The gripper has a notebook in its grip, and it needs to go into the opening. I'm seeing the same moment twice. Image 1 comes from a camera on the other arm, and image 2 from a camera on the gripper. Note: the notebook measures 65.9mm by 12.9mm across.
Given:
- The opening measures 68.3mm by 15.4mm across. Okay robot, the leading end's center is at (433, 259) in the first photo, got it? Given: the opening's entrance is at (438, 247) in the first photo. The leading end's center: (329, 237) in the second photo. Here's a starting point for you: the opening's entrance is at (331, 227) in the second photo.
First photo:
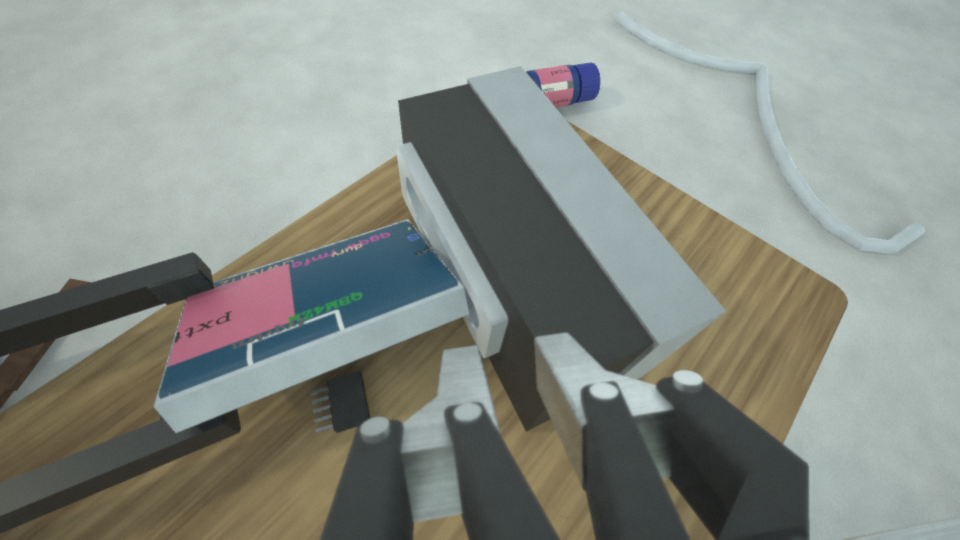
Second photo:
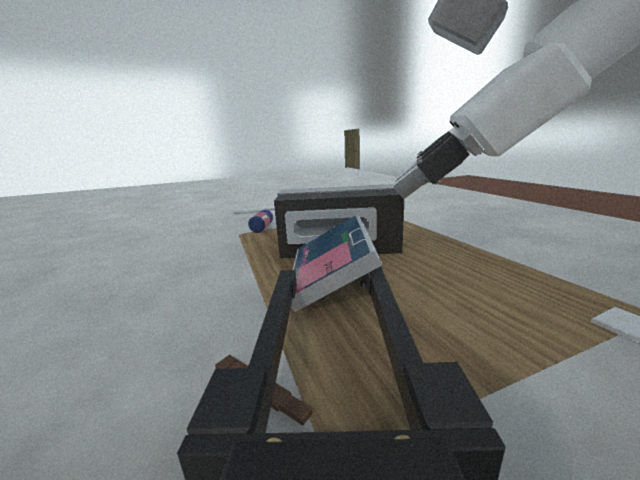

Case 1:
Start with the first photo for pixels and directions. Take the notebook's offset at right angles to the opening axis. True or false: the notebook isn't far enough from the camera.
False
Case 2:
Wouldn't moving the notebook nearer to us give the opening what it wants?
Yes
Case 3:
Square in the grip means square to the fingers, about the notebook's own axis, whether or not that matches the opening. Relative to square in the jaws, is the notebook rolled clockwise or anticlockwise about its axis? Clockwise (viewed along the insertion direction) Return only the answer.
Anticlockwise
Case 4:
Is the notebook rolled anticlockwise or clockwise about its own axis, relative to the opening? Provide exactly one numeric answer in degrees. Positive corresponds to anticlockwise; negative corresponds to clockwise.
28.9
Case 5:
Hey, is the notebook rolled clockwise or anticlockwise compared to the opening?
Anticlockwise
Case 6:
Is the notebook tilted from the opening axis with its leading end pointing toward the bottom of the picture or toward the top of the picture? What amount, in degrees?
0.0°
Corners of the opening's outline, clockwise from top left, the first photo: (403, 170), (479, 315), (476, 334), (407, 196)
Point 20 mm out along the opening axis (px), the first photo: (386, 266)
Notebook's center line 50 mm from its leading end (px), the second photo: (330, 258)
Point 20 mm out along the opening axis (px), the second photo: (331, 233)
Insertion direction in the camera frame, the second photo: [0.02, -0.33, 0.94]
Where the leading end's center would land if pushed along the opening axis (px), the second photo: (329, 236)
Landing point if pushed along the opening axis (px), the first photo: (436, 258)
